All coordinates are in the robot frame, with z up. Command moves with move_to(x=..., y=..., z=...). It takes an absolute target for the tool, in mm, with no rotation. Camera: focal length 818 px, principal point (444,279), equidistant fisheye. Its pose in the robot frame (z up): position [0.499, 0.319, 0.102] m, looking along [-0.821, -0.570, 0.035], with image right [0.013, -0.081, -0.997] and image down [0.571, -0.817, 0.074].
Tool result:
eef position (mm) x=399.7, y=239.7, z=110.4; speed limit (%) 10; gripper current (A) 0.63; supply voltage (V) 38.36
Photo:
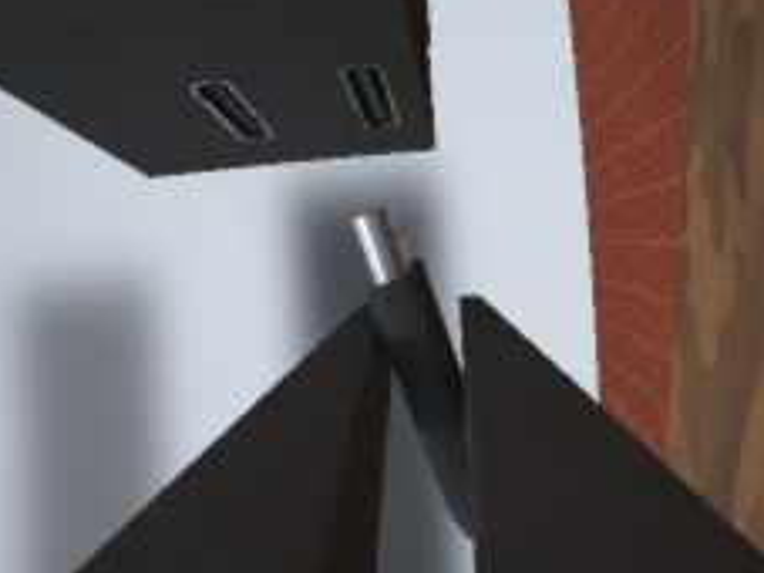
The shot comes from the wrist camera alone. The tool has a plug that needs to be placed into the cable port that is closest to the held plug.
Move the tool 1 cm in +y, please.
move_to(x=399.7, y=249.7, z=110.4)
